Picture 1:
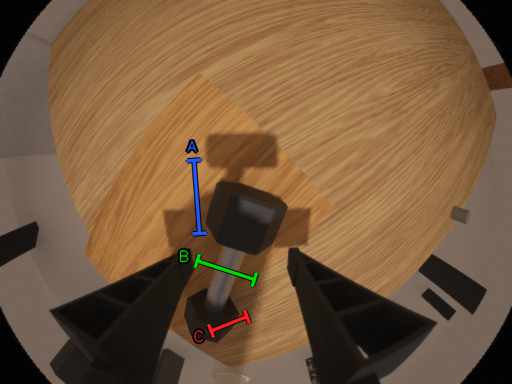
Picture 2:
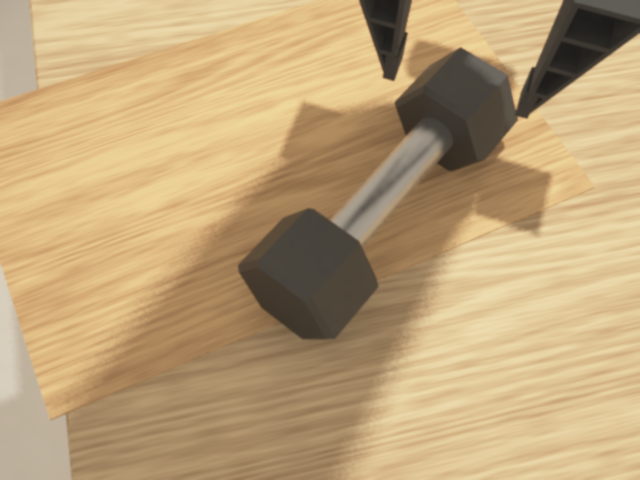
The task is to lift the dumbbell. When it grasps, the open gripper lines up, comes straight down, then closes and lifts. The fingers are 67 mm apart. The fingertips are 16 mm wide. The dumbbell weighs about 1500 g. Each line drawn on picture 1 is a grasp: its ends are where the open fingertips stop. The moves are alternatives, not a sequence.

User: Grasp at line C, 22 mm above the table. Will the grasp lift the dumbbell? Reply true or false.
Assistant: false

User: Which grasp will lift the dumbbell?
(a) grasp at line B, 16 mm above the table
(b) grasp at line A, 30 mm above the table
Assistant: (a)
